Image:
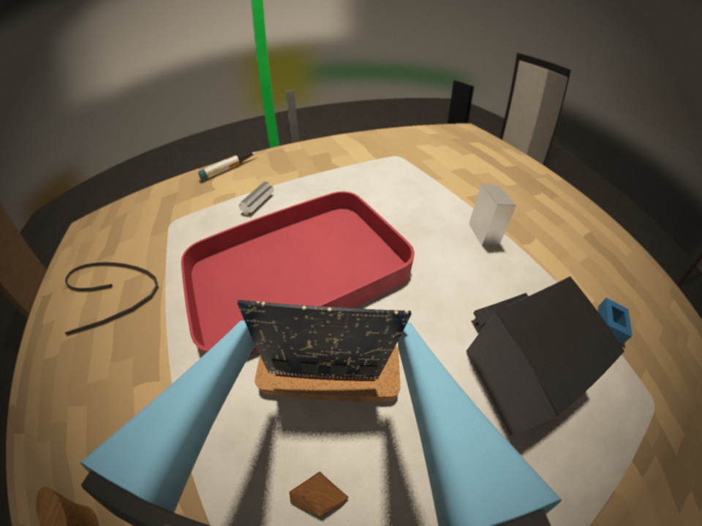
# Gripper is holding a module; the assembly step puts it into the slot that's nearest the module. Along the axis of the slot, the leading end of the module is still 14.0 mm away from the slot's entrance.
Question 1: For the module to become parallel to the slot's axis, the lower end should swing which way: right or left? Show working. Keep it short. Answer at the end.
Lower end at (322, 376)
50 mm back along its center line: (323, 333)
If it were straight, that would be at (310, 332)
The difference has a component of 12.3 px right
At about 2.61 px/mm, that's 12.3 / 2.61 = 4.7 mm
Its rear end leans asin(4.7 / 50) = 5° that way, so its lower end points left
Answer: Right
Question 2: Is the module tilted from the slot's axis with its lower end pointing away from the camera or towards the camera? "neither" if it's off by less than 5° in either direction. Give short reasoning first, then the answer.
Lower end at (322, 376)
50 mm back along its center line: (323, 333)
If it were straight, that would be at (310, 332)
The difference has a component of 3.9 px towards the camera
At about 2.26 px/mm, that's 3.9 / 2.26 = 1.7 mm
Its rear end leans asin(1.7 / 50) = 2° that way, so its lower end points away from the camera
Answer: neither
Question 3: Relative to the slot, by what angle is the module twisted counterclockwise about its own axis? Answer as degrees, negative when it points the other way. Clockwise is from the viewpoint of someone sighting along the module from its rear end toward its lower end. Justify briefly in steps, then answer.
Across its lower end, its midline runs from (270, 372) to (375, 378)
Matched to the slot, that would run from (270, 370) to (375, 379)
So it's rolled about 2° counterclockwise
Answer: 2
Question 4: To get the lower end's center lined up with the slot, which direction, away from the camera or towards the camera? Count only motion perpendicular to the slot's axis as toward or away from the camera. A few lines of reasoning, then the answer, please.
Lower end at (322, 376), slot at (324, 378)
Gap along the axis ≈ 14.0 mm
Pushed straight in, it lands at (325, 384)
Its miss has a component of 6.4 px towards the camera
Scale that way ≈ 1.57 px/mm
Offset = 6.4 / 1.57 = 4.1 mm
Answer: Away
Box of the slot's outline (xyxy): [276, 372, 373, 381]
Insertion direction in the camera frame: [0.01, 0.69, 0.73]
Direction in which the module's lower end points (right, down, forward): [-0.09, 0.68, 0.73]
